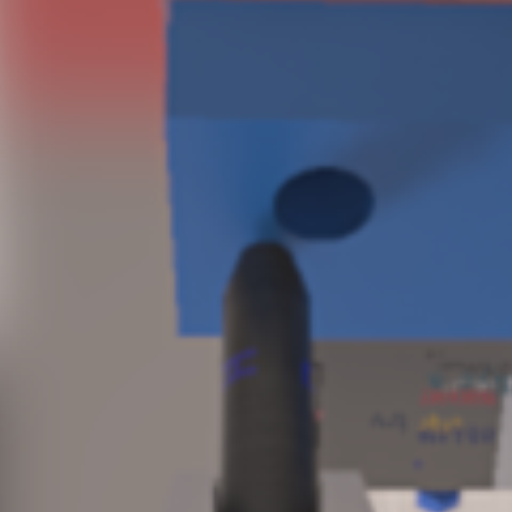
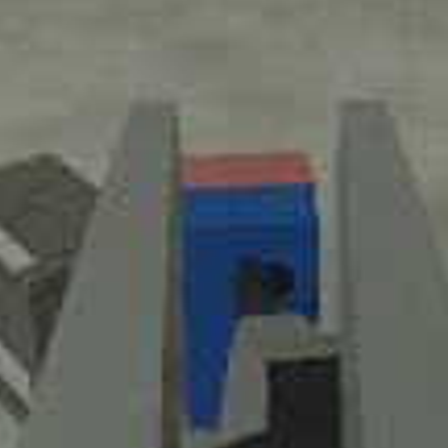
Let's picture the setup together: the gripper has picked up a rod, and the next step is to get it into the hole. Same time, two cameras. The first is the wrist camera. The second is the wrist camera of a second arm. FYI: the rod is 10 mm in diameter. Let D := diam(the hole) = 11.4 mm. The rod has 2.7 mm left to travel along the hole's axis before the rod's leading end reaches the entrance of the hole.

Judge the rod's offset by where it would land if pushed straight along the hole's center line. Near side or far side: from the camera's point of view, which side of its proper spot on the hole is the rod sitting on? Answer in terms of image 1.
Far side

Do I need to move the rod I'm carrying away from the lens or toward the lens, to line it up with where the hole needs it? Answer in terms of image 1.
I need to move it toward the lens.

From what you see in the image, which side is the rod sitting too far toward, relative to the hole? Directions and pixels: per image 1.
The left

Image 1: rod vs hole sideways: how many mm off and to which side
6.7 mm, left

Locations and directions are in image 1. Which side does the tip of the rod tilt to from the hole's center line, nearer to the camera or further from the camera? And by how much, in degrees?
1° further
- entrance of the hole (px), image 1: x=323, y=205
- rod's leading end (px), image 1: x=266, y=261
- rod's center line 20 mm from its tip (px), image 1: x=267, y=402
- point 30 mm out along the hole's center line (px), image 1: x=334, y=427
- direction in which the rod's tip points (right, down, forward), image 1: [-0.02, -0.86, 0.50]
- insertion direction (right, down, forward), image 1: [-0.03, -0.87, 0.49]
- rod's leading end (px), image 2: x=249, y=267
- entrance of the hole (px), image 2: x=272, y=281
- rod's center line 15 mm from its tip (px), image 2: x=255, y=300
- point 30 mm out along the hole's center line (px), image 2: x=284, y=351
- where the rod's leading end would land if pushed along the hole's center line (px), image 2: x=248, y=261
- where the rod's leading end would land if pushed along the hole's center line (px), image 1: x=266, y=243

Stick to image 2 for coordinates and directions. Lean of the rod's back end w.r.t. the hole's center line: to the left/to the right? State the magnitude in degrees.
1° right
